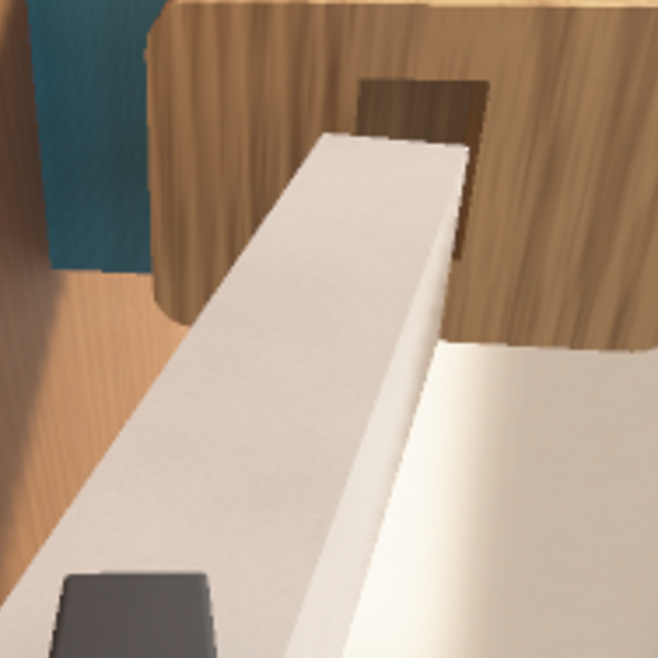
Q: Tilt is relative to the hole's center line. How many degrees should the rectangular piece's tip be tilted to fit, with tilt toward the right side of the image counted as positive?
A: -10°
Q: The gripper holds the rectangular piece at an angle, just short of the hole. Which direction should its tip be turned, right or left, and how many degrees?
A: Left, 10 degrees
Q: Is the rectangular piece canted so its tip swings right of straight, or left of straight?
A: Right
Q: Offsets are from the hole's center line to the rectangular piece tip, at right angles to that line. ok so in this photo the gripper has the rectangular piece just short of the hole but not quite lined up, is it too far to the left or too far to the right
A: too far to the left
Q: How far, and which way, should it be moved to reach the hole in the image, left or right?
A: 5 mm right
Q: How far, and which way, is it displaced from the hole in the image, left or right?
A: 5 mm left
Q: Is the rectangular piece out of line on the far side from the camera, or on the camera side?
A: On the camera side, 2 mm.
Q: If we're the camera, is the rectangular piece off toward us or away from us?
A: toward us
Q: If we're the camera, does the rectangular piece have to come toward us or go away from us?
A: away from us
